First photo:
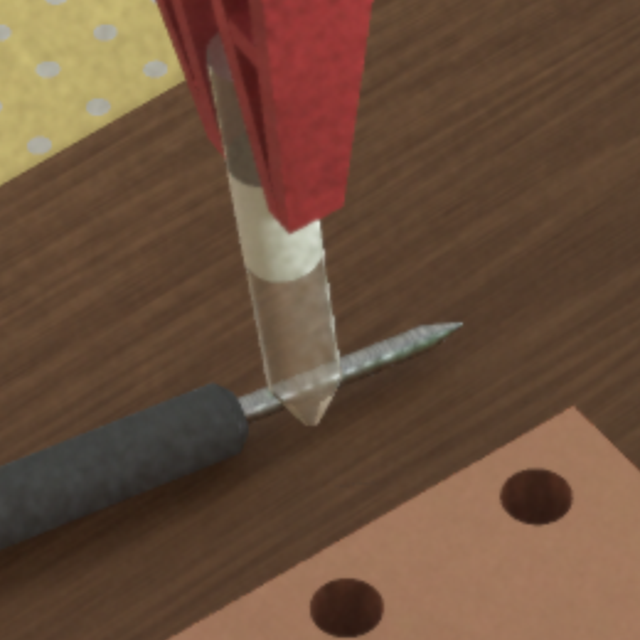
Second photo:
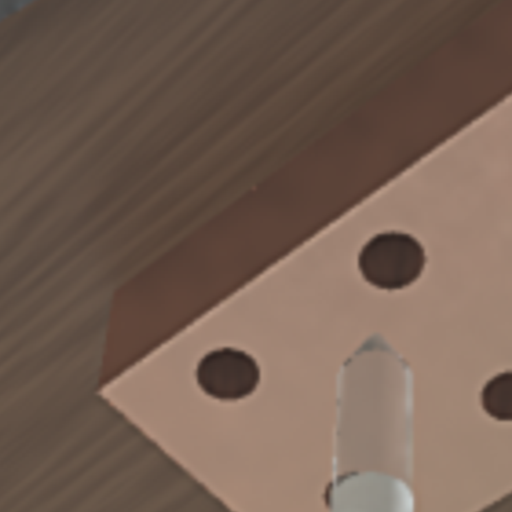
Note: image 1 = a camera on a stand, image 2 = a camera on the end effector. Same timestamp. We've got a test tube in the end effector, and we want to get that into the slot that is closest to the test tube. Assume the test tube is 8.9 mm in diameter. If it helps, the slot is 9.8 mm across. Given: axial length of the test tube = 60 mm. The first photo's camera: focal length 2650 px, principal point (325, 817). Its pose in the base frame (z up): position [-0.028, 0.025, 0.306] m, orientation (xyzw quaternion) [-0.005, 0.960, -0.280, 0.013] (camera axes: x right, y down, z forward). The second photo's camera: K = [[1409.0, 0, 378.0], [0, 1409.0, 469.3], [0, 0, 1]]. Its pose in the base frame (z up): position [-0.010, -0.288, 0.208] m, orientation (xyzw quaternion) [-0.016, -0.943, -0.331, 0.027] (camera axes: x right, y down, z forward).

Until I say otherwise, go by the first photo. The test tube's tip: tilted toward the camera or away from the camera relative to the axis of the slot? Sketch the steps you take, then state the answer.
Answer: Tip at (310, 419)
30 mm back along its center line: (283, 251)
If it were straight, that would be at (303, 241)
The difference has a component of 8.4 px toward the camera
At about 6.45 px/mm, that's 8.4 / 6.45 = 1.3 mm
Its rear end leans asin(1.3 / 30) = 2° that way, so its tip points away from the camera
Final answer: Away
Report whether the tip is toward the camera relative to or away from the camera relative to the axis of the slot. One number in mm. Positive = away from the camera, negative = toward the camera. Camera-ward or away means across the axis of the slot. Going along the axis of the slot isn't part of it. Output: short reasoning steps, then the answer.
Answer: The first photo: tip at (310, 419), slot at (346, 607)
The second photo: tip at (376, 340), slot at (391, 261)
Let g be the gap along the axis, d the offset away from the first photo's camera, and s the offset to the right in the first photo
s ≈ -3.7 mm
In the first photo it looks 23.1 mm out along the axis: 0.6 g + 0.8 d + 0.01 s = 23.1
In the second photo it looks 9.5 mm out along the axis: 0.51 g - 0.86 d + 0.06 s = 9.5
Solving: g = 30.0 mm, d = 6.5 mm
Final answer: 6.5
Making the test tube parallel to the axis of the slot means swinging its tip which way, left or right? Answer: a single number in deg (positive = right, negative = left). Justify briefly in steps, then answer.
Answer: Tip at (310, 419)
30 mm back along its center line: (283, 251)
If it were straight, that would be at (303, 241)
The difference has a component of 20.9 px left
At about 8.89 px/mm, that's 20.9 / 8.89 = 2.4 mm
Its rear end leans asin(2.4 / 30) = 5° that way, so its tip points right
Final answer: -5
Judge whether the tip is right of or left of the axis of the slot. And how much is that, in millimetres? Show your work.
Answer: Tip at (310, 419), slot at (346, 607)
Gap along the axis ≈ 29.9 mm
Pushed straight in, it lands at (317, 570)
Its miss has a component of 28.4 px left
Scale that way ≈ 7.63 px/mm
Offset = 28.4 / 7.63 = 3.7 mm
Final answer: 3.7 mm left
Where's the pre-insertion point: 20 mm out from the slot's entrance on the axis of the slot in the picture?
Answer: (344, 510)
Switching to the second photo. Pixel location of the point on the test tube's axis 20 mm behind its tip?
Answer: (373, 443)
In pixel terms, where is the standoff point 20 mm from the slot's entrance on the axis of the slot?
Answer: (402, 336)
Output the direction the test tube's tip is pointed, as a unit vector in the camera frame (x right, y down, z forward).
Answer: [0.01, -0.66, 0.75]
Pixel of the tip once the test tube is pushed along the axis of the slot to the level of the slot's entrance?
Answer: (363, 224)
